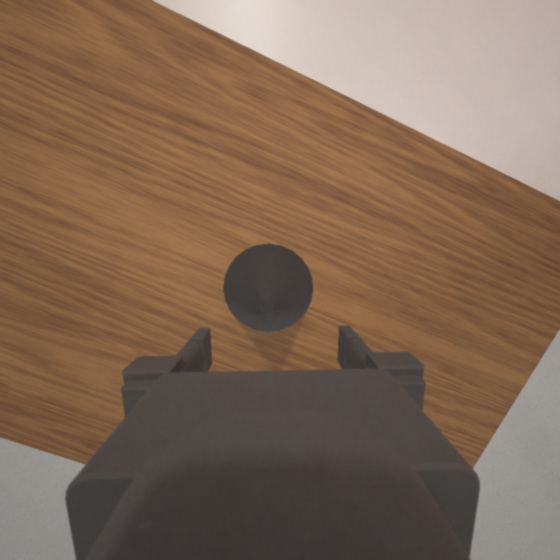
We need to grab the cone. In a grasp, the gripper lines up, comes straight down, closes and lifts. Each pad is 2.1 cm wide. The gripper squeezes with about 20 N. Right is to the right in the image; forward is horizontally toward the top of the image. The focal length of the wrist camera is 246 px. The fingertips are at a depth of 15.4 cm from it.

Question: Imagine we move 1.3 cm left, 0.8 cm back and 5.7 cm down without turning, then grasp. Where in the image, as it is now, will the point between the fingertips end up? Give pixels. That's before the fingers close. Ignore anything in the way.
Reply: (259, 326)

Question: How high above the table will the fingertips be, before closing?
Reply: 2.3 cm

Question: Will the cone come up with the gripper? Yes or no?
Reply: No
